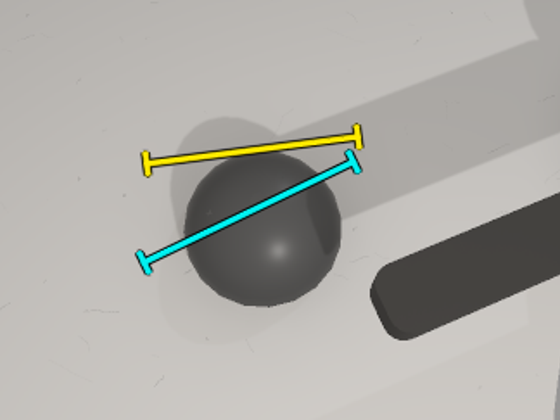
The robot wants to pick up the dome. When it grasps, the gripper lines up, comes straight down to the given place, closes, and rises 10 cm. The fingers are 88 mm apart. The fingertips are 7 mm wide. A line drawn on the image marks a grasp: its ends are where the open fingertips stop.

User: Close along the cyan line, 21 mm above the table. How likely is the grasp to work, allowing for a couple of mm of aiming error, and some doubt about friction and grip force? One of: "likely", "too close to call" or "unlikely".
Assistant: unlikely
